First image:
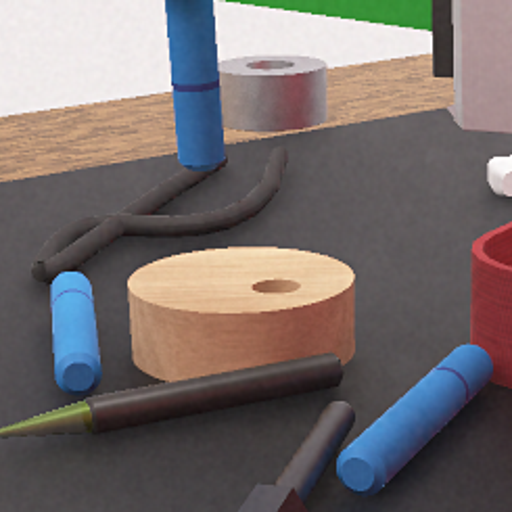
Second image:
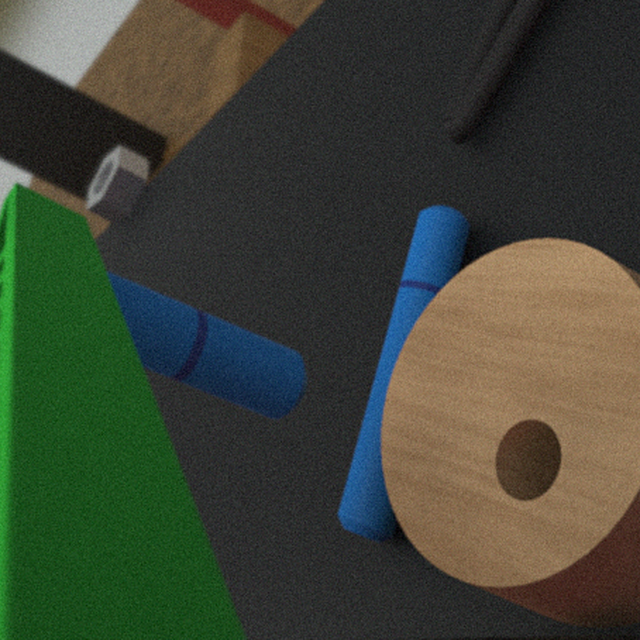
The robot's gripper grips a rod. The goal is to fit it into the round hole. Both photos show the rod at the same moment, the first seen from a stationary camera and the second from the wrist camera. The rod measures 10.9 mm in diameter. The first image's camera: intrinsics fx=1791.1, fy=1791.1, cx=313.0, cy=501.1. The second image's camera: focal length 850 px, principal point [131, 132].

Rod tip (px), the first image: [202, 167]
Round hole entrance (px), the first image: [276, 286]
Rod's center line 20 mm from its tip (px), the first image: [195, 81]
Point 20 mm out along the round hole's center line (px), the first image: [273, 205]
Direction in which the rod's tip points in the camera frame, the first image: [0.05, 0.90, 0.44]
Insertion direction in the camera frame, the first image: [0.02, 0.91, 0.40]
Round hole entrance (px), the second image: [527, 459]
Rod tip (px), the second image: [293, 388]
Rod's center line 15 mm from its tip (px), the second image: [211, 354]
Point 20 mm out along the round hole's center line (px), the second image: [423, 409]
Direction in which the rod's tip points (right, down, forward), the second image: [0.88, 0.41, 0.23]
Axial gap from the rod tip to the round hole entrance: 0.0307 m
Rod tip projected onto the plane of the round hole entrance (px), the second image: [444, 458]
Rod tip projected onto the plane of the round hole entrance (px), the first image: [208, 293]

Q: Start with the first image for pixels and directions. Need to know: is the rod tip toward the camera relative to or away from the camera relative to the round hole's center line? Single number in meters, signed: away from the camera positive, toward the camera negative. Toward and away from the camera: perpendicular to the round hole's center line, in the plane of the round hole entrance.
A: -0.0040

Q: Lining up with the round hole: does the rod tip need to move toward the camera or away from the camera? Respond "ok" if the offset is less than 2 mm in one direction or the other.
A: Away

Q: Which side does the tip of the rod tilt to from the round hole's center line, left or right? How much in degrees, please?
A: Right, 2°

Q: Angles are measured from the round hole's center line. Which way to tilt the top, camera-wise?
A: Away from the camera.

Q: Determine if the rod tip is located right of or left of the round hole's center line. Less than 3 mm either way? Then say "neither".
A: Left

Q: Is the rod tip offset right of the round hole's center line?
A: No

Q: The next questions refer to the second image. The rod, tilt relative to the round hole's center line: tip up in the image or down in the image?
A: Up
